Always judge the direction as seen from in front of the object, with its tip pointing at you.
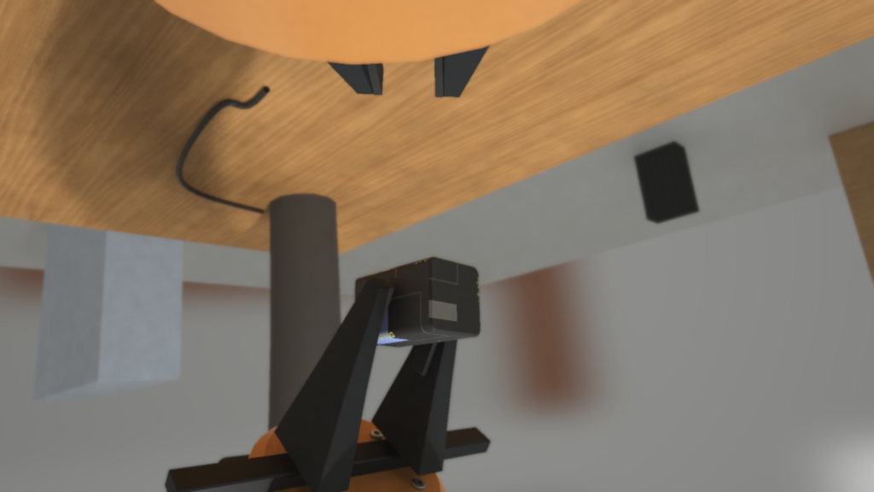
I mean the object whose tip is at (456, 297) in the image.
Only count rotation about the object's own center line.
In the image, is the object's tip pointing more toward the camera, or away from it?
Toward

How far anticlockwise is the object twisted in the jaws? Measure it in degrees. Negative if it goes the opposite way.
-4

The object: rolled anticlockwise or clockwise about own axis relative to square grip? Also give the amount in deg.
4° clockwise
